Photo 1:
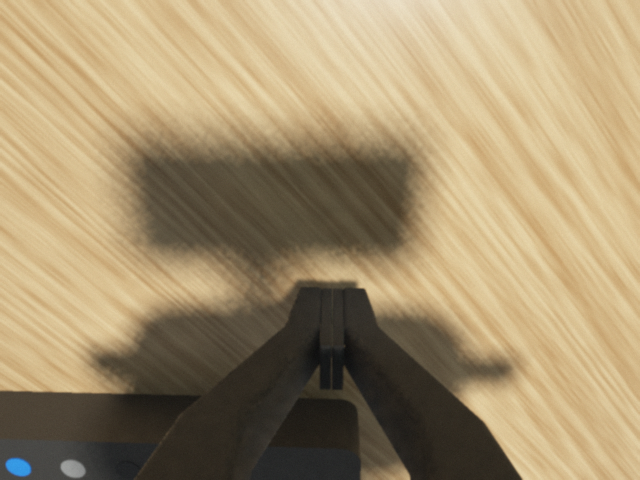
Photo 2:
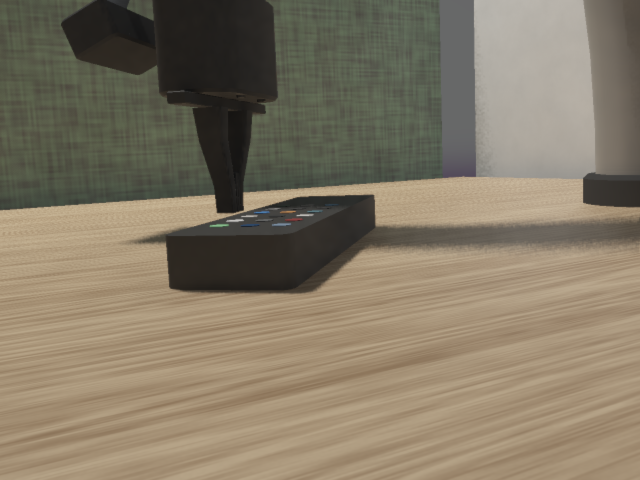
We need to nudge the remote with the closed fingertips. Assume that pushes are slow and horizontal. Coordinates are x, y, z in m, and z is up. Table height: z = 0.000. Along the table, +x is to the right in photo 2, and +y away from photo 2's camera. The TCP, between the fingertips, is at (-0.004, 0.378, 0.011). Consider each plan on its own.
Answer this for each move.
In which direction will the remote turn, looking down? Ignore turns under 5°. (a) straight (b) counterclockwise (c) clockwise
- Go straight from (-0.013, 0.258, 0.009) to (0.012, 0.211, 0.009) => b
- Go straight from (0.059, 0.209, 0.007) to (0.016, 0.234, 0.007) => c
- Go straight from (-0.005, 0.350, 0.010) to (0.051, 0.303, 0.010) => c
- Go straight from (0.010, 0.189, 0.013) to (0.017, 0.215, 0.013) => a
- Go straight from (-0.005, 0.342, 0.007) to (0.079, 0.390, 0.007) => c
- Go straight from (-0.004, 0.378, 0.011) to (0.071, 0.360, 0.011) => c
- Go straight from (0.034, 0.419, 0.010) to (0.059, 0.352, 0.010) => c
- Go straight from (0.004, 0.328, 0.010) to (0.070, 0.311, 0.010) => c
